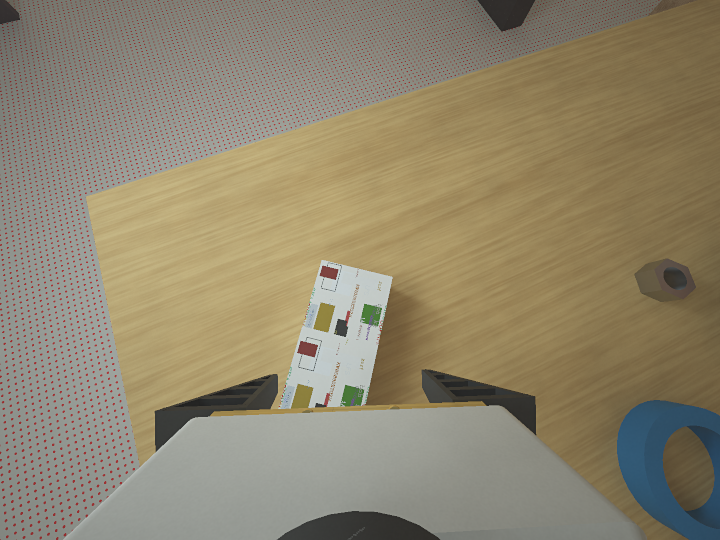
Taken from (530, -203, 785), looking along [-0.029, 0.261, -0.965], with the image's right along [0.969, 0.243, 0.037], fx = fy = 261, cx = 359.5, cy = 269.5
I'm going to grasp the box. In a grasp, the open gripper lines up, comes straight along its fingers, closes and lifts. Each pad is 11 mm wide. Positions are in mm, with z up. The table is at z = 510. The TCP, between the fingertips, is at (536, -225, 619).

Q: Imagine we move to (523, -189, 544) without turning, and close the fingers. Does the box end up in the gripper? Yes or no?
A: Yes

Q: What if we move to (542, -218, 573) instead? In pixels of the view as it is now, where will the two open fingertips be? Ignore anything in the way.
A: (304, 365) and (415, 361)

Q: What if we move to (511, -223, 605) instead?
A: (247, 365) and (379, 361)
